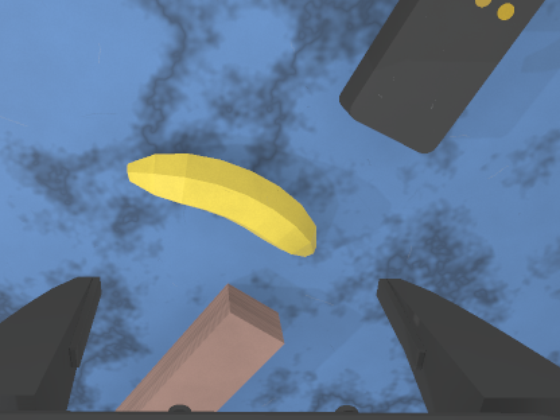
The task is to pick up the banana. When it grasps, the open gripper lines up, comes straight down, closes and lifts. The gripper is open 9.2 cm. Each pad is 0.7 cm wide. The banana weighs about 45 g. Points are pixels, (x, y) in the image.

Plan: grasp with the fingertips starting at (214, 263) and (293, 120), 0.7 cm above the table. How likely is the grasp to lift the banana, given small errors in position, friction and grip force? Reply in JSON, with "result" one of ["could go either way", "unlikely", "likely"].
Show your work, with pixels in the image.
Way in: clear.
The fingers overlap it by 1.8 cm from their tips.
Width at the pads: 2.9 cm
Once gripped, the pads press on it head-on.
Weight: about 45 g
Center of mass: (234, 199), 0.9 cm horizontally from the middle of where it's gripped
The pads can hold that.
Answer: {"result": "likely"}
